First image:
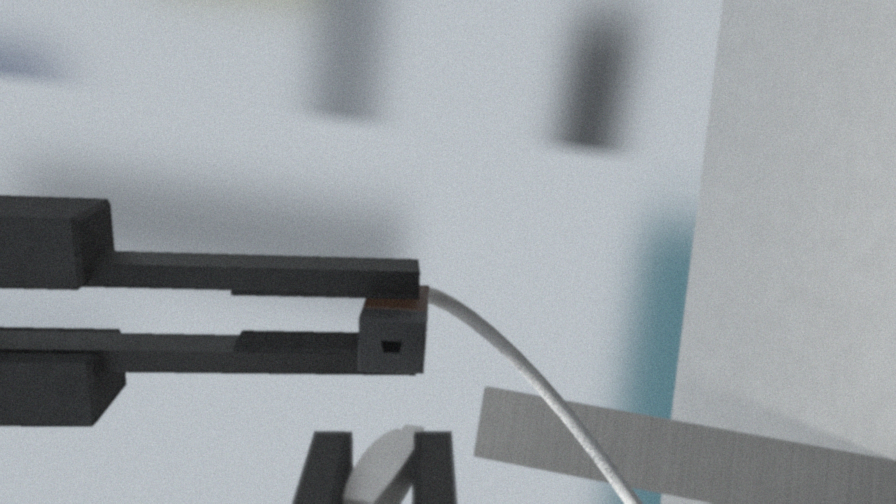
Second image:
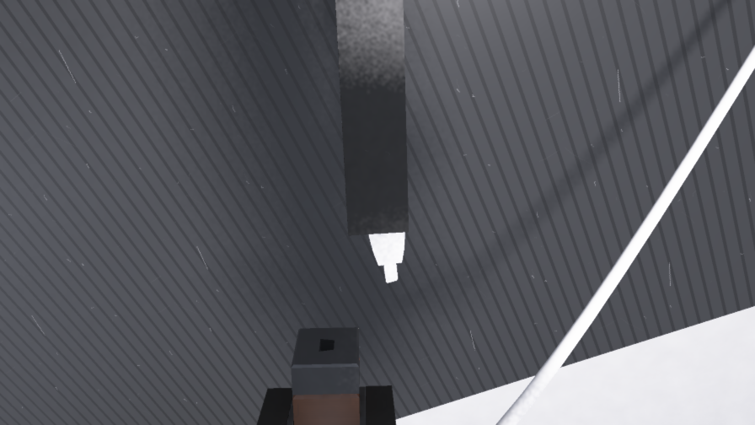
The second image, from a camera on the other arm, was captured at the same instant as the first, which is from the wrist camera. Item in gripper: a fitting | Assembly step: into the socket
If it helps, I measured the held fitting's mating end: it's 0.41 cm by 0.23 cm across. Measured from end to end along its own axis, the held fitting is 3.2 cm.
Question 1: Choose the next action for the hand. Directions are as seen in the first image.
Tilt the fitting's back end 14° right and 5° farther from the camera, pivoting on its tip. Twist it 2° clockwise, as seen from its back end. Shift the fitting 7.3 mm left and 12.1 mm closer to the camera. Then push it straight in.
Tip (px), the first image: (415, 429)
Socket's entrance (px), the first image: (391, 347)
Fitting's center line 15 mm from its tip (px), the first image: (392, 464)
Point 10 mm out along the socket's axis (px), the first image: (387, 368)
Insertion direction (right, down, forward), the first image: [0.00, -0.28, 0.96]
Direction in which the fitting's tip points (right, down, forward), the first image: [0.24, -0.15, 0.96]
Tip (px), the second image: (391, 277)
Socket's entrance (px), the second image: (326, 344)
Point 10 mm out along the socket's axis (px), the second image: (325, 297)
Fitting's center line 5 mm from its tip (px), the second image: (388, 256)
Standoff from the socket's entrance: 11.2 mm
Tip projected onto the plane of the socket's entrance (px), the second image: (391, 327)
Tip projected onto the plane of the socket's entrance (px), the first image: (418, 402)
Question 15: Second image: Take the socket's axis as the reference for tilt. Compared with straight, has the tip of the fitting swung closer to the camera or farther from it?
farther
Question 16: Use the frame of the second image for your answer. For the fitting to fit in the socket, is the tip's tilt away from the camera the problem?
Yes
